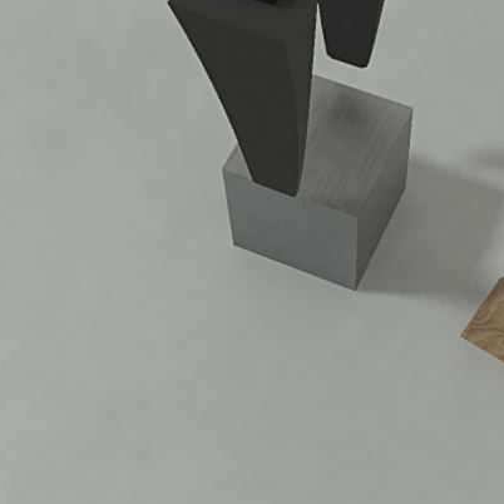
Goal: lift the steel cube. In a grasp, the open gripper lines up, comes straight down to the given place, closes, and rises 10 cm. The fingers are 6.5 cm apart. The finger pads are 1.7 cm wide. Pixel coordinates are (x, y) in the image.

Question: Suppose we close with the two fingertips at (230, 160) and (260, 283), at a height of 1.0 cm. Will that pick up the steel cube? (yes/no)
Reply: no
